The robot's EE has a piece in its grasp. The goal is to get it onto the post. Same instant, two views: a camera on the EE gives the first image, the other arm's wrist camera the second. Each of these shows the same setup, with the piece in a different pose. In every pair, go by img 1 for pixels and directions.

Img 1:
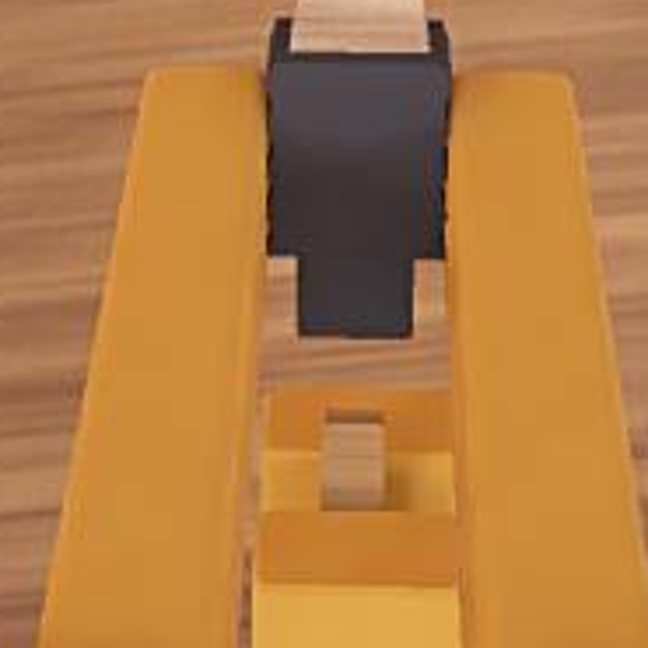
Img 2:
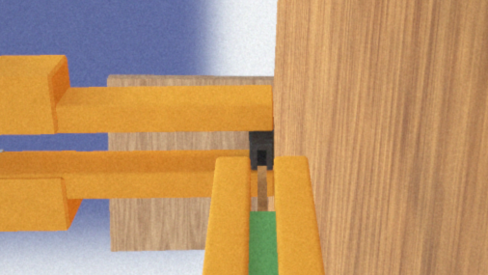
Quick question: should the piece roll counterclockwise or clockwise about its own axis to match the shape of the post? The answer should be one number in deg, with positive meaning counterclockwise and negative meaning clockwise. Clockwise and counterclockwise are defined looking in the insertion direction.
0
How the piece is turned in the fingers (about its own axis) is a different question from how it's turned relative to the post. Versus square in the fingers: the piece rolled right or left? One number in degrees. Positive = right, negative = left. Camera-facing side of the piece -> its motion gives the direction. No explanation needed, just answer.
0
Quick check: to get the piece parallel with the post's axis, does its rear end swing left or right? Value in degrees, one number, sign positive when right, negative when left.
0
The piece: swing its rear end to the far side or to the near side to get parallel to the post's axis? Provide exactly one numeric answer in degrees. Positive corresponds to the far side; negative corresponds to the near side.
0
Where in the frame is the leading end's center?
(354, 316)
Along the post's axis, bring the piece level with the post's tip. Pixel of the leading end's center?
(353, 416)
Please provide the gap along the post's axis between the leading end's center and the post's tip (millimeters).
9.9 mm

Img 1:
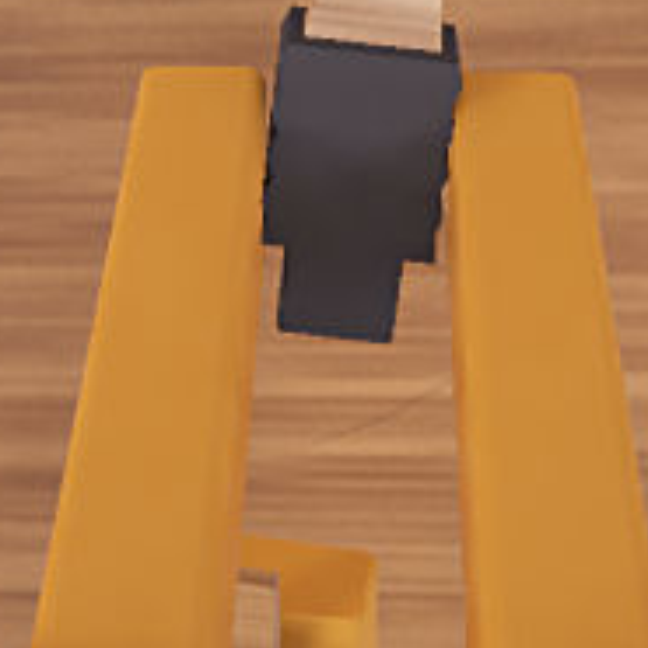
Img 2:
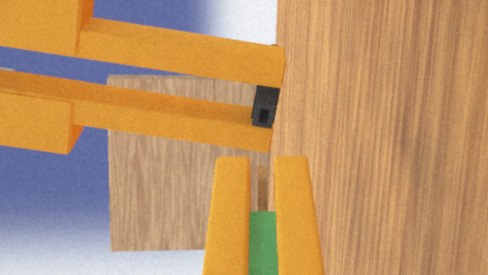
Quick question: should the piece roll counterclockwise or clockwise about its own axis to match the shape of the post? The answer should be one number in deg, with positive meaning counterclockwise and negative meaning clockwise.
-10
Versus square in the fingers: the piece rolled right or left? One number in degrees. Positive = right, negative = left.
0
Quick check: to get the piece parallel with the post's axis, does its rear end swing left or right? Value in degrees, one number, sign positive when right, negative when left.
-6
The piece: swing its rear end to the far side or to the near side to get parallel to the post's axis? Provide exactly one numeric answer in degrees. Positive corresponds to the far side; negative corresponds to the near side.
-4
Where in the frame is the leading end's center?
(334, 317)
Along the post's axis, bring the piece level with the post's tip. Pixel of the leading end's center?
(331, 581)
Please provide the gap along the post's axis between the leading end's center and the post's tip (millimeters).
26.6 mm

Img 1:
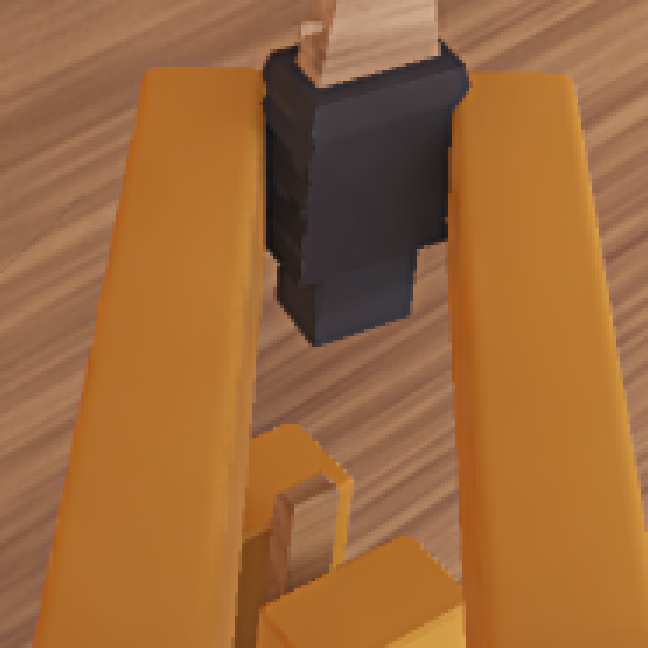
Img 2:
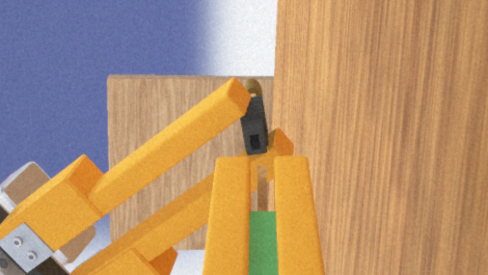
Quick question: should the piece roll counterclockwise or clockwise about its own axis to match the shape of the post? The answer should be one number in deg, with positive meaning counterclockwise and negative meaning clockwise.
+8
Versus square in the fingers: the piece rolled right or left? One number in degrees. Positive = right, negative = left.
+30
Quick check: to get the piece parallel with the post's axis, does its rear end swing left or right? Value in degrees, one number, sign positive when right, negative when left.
+1
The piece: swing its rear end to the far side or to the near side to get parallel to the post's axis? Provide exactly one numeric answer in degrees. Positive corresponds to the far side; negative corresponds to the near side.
+2
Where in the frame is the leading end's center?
(342, 308)
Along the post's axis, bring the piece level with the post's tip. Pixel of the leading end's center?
(319, 507)
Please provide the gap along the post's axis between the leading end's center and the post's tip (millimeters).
22.1 mm

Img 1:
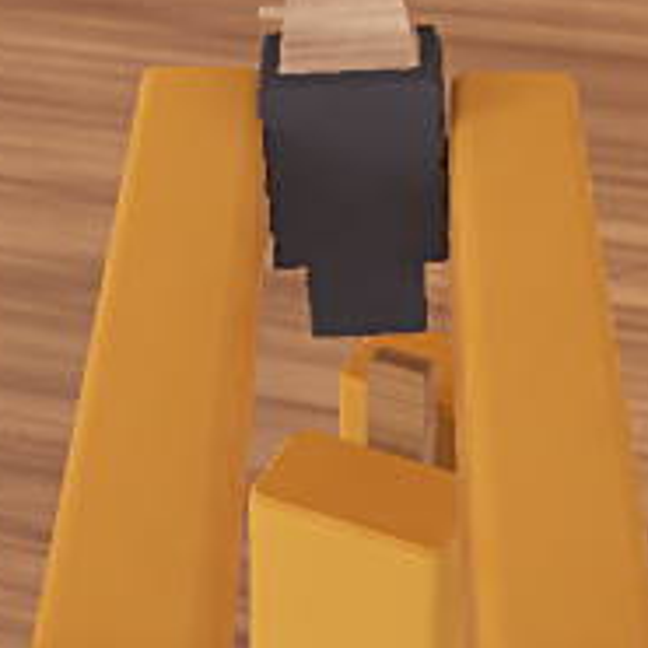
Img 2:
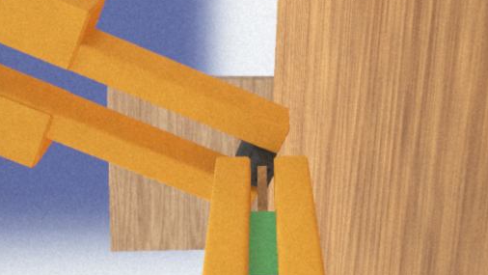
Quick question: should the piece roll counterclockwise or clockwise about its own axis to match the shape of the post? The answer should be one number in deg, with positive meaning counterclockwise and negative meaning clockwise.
-24
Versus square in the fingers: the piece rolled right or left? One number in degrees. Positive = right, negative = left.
0
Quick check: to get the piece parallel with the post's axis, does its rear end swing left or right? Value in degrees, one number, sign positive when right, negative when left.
+4
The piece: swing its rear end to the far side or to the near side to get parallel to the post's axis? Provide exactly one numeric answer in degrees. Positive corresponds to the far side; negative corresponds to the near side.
+6
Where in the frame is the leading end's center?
(369, 309)
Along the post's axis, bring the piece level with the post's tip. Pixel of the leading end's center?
(369, 349)
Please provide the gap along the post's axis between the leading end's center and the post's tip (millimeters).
3.9 mm
